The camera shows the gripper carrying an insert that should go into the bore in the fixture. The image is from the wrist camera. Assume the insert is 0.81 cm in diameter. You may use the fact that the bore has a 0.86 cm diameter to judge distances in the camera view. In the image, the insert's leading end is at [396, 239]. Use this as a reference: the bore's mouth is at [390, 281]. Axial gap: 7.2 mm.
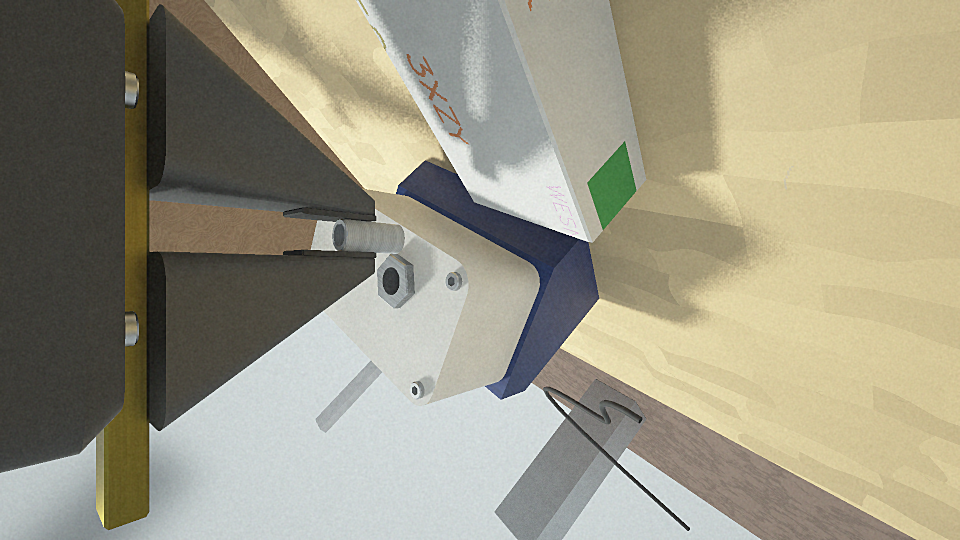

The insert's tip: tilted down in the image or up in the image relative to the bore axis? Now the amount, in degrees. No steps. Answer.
0°
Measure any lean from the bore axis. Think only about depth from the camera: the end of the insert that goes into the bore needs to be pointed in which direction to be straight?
Away from the camera
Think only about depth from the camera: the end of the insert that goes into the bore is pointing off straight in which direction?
Toward the camera
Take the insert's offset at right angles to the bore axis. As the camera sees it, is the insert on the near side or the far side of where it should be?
the near side
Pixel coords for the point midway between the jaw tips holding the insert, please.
[366, 237]
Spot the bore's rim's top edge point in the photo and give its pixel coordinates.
[391, 267]
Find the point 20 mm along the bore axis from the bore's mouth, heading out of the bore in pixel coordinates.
[330, 282]
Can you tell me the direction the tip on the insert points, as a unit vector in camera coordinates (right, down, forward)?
[0.71, 0.01, 0.70]
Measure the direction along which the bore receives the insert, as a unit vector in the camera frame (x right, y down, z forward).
[0.66, 0.00, 0.75]
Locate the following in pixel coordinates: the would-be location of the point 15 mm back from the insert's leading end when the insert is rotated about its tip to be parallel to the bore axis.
[347, 235]
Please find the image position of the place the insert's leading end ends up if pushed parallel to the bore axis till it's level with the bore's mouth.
[416, 240]
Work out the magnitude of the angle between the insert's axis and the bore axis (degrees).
4°
